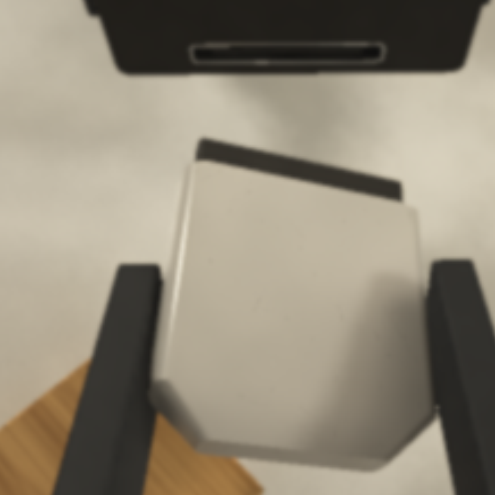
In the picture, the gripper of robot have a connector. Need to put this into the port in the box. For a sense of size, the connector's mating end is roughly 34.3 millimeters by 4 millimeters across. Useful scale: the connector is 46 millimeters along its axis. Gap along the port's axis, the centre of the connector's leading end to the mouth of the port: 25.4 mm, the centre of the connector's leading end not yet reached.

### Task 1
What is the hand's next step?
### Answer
Tilt the connector's rear end 2 degrees to the right and 5 degrees away from the viewer, pivoting on its leading end. Turn it 18 degrees anticlockwise, as seen from its rear end. Move the connector 0.2 cm to the left and 0.2 cm away from the viewer. Then push it straight in.
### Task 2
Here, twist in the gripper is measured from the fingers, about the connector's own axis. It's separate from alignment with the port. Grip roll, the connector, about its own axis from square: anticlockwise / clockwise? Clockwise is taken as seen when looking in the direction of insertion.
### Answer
clockwise
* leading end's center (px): (301, 166)
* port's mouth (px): (287, 53)
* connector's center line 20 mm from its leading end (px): (298, 274)
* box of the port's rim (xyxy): [191, 44, 383, 62]
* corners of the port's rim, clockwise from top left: (191, 46), (383, 44), (381, 60), (194, 62)
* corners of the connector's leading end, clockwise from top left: (200, 135), (404, 180), (394, 193), (195, 150)
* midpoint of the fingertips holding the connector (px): (296, 295)
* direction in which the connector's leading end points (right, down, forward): [0.02, -0.81, 0.59]
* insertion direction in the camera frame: [-0.02, -0.86, 0.51]
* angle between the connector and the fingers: 18 degrees
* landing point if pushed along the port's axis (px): (299, 47)
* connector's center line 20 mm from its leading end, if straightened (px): (303, 280)
